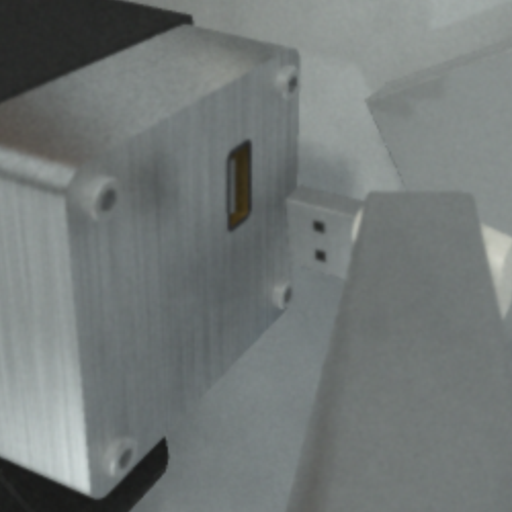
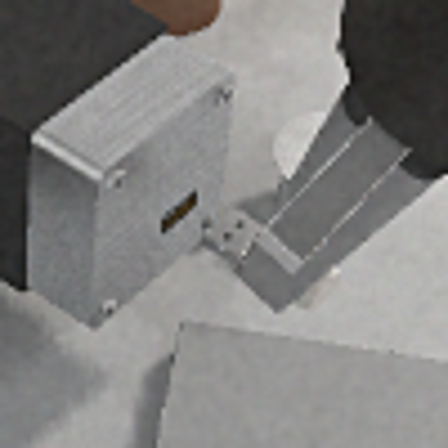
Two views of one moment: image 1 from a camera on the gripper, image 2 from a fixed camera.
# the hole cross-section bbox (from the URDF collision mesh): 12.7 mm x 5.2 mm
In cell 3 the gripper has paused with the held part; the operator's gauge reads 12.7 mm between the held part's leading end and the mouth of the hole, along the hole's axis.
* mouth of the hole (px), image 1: [239, 185]
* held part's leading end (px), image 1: [293, 224]
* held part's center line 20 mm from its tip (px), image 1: [414, 256]
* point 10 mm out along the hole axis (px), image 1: [293, 201]
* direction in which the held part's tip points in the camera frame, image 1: [-0.92, -0.19, 0.34]
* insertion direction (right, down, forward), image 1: [-0.92, -0.21, 0.34]
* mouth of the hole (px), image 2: [179, 212]
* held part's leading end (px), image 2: [216, 226]
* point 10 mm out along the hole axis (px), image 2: [209, 231]
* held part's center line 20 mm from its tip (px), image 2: [279, 263]
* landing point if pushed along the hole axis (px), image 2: [177, 201]
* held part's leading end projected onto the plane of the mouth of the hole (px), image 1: [223, 203]
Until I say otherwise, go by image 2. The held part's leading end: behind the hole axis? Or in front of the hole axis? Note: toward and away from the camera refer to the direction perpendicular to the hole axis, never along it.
in front
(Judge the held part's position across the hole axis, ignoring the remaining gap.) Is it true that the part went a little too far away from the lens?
No
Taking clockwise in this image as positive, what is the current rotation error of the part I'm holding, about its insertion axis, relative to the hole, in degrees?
-6.0°
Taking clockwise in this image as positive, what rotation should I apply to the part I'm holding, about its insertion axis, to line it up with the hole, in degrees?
+6.0°
